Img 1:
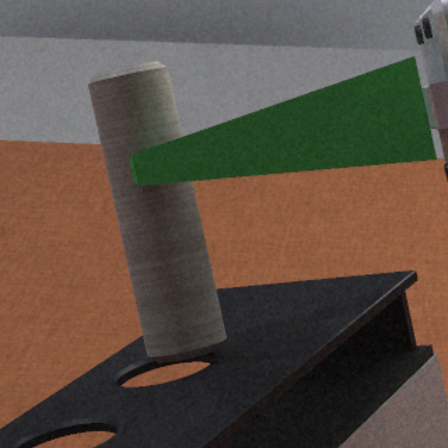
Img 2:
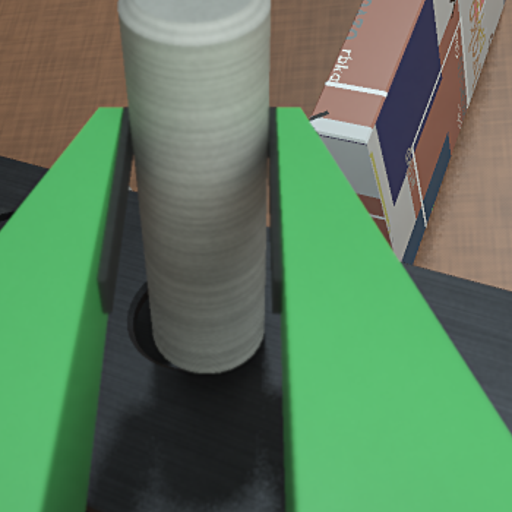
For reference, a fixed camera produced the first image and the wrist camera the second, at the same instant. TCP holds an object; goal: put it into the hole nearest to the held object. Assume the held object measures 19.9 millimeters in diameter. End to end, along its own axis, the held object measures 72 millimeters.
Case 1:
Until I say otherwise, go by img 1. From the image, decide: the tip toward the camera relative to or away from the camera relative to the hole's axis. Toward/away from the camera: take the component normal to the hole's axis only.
Away
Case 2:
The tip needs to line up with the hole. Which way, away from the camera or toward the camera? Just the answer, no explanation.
Toward
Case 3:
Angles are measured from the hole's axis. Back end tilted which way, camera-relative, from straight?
Away from the camera.
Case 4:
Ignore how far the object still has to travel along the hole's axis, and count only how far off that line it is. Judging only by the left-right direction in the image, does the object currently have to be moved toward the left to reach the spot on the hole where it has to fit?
Yes
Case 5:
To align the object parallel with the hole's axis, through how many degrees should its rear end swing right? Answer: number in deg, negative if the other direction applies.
-0.8
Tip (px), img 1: [188, 354]
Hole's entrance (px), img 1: [164, 367]
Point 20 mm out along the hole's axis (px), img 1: [145, 289]
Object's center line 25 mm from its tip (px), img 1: [167, 254]
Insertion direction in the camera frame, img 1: [0.21, 0.96, 0.16]
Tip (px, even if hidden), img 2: [208, 332]
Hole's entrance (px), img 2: [195, 310]
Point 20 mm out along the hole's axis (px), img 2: [175, 238]
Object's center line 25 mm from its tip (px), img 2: [204, 237]
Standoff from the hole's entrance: 1.2 mm
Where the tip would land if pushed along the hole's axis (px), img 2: [210, 337]
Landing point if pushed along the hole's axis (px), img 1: [189, 359]
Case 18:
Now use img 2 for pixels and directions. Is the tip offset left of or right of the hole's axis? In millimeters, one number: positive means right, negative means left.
1.3
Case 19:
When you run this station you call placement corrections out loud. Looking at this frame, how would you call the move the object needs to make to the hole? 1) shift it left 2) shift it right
1
